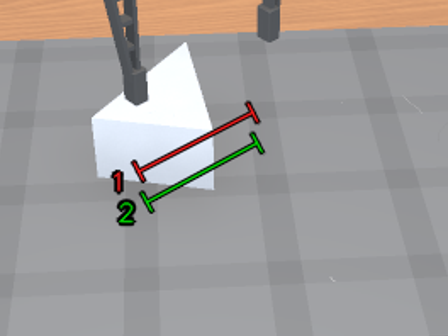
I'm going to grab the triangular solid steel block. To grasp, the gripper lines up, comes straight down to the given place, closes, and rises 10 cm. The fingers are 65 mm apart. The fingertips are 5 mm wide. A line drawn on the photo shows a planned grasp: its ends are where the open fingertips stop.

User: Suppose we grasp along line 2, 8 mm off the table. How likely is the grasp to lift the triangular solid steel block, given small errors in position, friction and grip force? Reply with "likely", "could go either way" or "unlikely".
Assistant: unlikely
